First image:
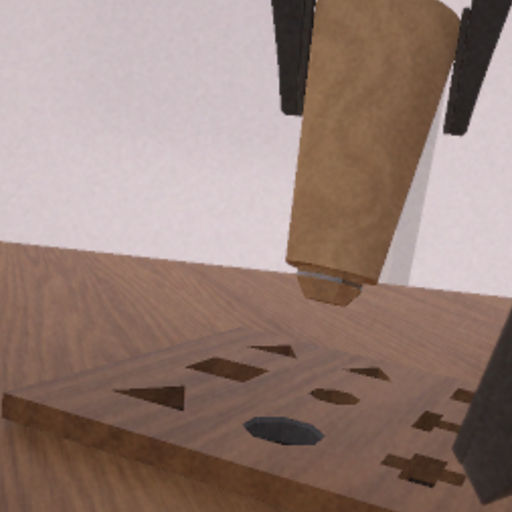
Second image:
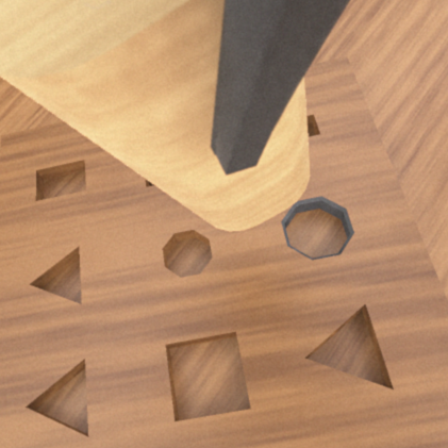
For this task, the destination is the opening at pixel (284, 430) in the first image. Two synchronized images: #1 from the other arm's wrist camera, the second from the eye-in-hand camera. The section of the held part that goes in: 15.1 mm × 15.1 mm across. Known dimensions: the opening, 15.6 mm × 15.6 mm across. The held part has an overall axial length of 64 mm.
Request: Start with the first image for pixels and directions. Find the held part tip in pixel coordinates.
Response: [325, 302]
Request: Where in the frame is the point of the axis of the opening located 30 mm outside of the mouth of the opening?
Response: [305, 297]
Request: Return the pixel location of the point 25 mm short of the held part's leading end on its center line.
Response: [349, 195]
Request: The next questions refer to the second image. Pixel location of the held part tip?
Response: [255, 190]
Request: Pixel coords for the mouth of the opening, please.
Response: [317, 227]
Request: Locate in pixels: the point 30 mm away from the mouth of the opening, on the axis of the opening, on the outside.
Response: [327, 167]
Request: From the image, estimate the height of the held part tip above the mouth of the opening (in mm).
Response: 27.4 mm
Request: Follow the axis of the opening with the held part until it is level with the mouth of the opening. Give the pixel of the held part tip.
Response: [259, 240]
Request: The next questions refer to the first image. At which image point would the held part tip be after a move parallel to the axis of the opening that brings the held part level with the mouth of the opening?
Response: [306, 413]
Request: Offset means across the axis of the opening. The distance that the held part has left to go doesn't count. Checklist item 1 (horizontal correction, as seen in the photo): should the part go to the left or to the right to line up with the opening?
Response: Left
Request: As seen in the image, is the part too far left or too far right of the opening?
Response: Too far right
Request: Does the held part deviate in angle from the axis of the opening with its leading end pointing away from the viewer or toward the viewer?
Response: Toward
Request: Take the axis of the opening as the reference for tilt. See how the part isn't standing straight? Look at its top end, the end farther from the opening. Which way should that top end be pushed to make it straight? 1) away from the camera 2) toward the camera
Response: 2
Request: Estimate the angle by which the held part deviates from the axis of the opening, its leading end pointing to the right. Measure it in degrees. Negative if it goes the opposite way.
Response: -4
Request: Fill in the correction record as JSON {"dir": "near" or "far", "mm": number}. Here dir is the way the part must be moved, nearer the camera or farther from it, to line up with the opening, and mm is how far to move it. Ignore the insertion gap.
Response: {"dir": "near", "mm": 14.6}
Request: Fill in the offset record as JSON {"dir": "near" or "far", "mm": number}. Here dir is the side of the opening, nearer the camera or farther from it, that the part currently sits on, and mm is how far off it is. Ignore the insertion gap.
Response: {"dir": "far", "mm": 14.6}
